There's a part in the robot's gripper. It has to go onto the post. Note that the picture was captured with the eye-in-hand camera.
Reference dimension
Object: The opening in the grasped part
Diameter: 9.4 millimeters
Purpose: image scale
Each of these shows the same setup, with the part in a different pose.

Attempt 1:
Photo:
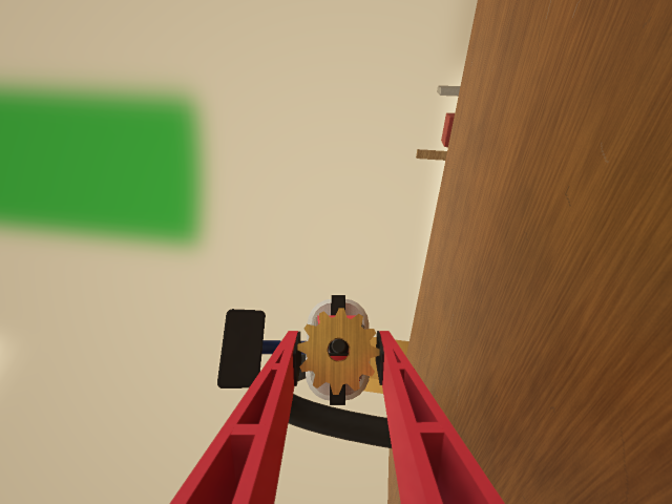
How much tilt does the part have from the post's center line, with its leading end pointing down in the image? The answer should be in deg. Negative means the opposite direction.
0
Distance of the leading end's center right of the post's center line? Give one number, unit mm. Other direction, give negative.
0.0
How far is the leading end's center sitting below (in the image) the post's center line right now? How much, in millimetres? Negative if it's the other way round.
1.8
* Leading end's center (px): [338, 349]
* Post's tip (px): [338, 345]

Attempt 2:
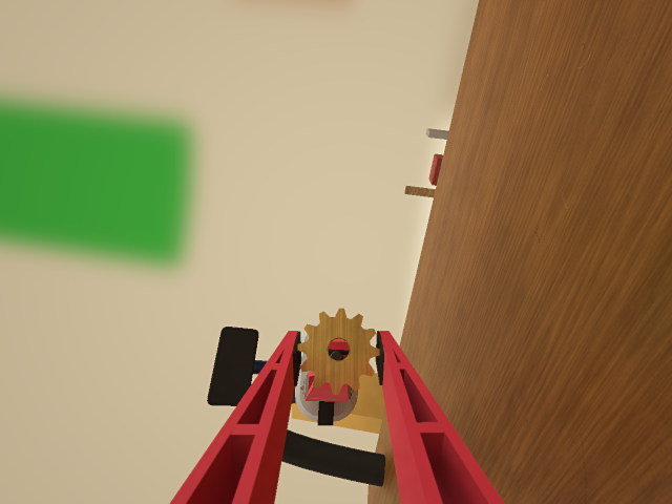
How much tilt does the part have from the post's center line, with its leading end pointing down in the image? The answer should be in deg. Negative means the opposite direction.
-5
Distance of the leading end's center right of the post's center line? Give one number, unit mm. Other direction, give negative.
-0.4
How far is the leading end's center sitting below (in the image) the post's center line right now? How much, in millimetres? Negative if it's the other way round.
-1.6
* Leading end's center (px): [338, 349]
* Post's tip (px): [336, 358]

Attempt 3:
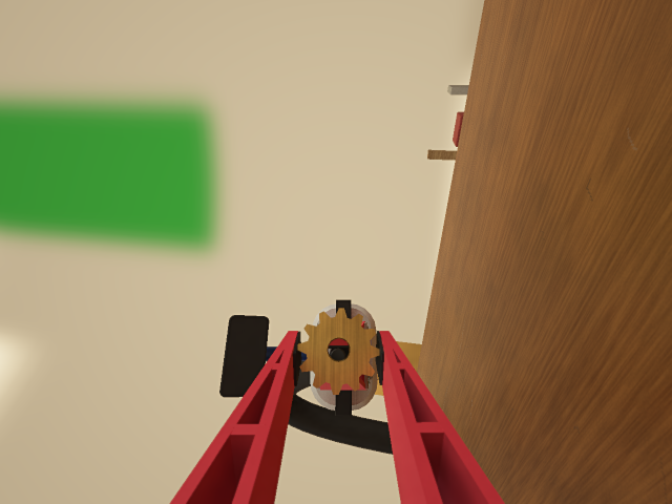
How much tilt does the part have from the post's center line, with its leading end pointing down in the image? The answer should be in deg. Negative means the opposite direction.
0
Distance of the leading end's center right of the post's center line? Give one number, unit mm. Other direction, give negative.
0.4
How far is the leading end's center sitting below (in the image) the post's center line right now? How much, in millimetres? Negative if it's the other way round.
-2.9
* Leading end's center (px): [338, 349]
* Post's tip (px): [337, 356]

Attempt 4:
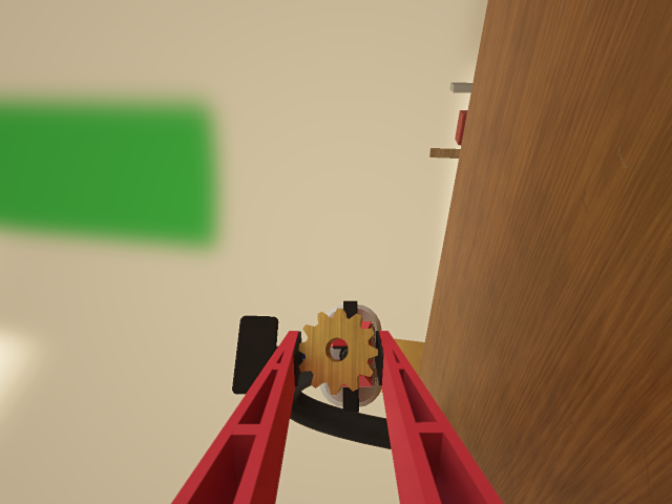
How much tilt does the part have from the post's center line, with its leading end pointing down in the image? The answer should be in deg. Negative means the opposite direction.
0
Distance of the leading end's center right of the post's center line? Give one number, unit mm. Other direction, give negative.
-3.6
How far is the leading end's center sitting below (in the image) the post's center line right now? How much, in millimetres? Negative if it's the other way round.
-3.0
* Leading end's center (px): [340, 349]
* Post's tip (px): [348, 356]

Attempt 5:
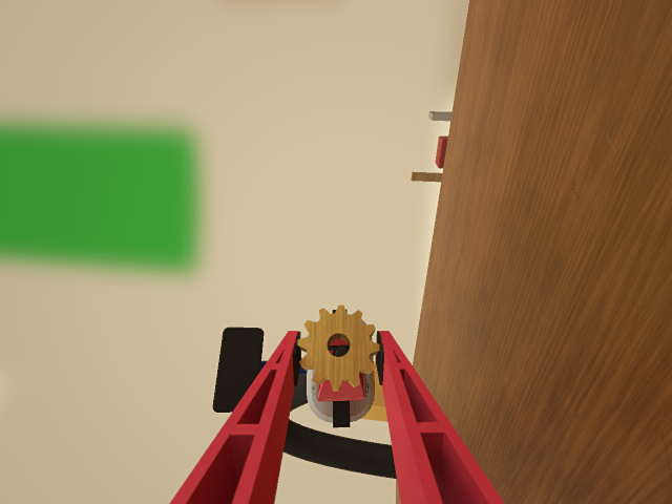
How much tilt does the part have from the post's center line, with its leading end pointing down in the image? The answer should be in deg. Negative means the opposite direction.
4
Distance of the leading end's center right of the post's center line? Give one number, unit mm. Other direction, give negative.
-1.7
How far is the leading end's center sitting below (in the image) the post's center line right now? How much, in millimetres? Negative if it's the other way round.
-2.0
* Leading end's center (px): [339, 349]
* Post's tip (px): [342, 355]

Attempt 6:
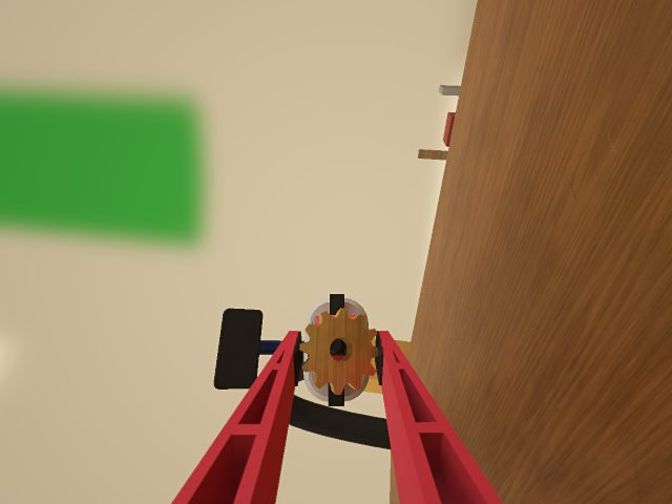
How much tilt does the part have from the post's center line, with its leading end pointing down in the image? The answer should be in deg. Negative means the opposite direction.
0
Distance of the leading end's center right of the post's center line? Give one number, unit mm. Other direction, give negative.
1.1
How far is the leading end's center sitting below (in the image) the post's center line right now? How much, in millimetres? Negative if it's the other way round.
2.1
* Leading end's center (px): [336, 349]
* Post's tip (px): [334, 345]

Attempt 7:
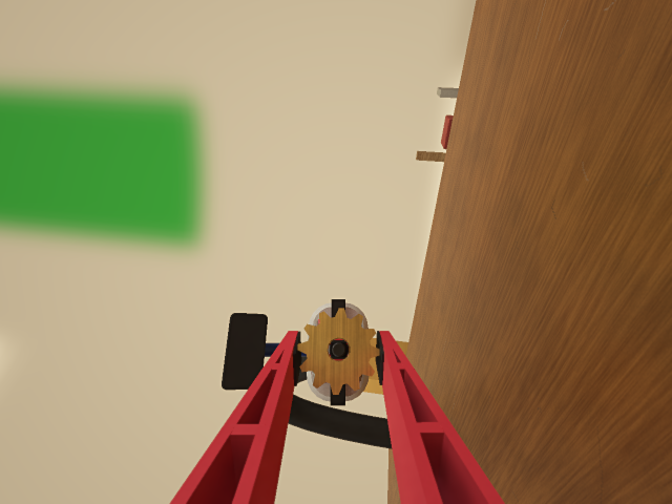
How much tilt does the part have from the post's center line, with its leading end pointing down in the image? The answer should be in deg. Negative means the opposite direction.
0
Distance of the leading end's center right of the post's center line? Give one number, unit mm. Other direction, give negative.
0.0
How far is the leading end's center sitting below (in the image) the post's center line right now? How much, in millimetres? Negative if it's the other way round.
0.0
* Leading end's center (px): [338, 349]
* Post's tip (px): [338, 349]

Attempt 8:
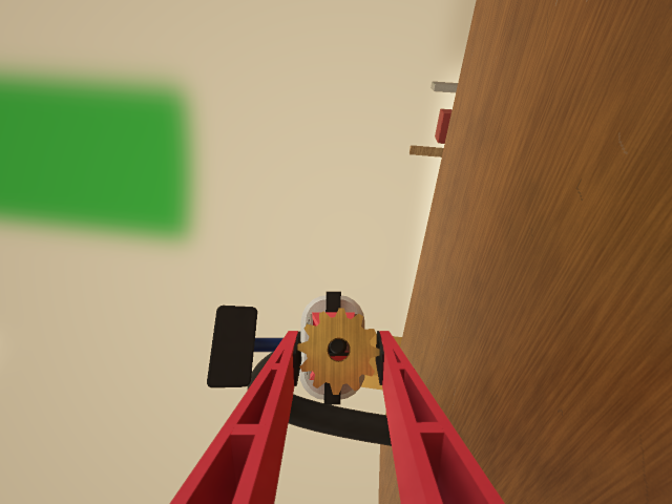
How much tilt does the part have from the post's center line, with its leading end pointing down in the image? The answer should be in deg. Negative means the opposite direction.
1
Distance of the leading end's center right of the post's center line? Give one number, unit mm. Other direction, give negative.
0.8
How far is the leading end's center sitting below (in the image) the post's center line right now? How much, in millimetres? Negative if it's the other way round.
1.7
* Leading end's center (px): [338, 349]
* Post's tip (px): [337, 345]
